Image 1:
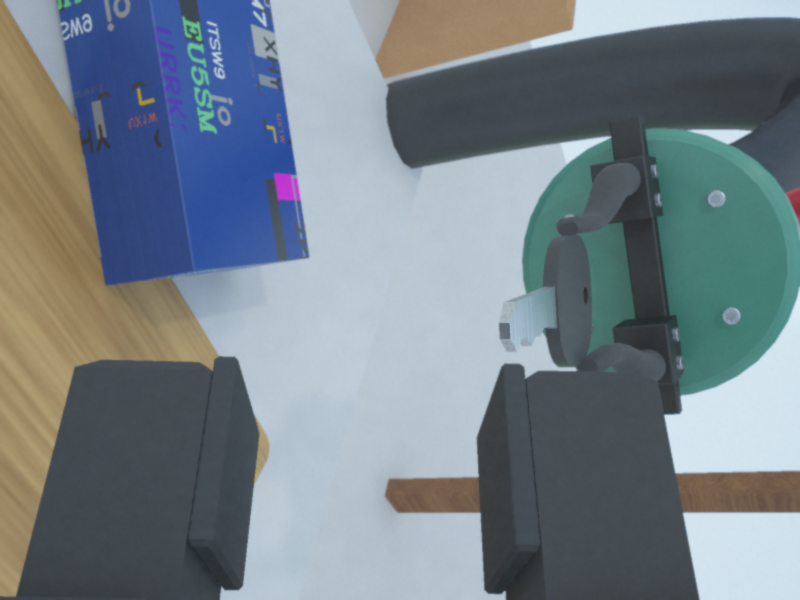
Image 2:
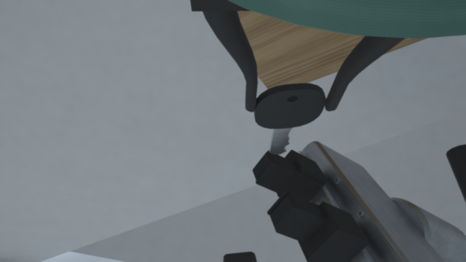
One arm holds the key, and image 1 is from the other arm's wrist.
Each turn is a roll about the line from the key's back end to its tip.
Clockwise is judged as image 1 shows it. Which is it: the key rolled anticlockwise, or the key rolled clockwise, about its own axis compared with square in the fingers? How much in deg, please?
Clockwise, 5 degrees

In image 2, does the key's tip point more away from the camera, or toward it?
Away
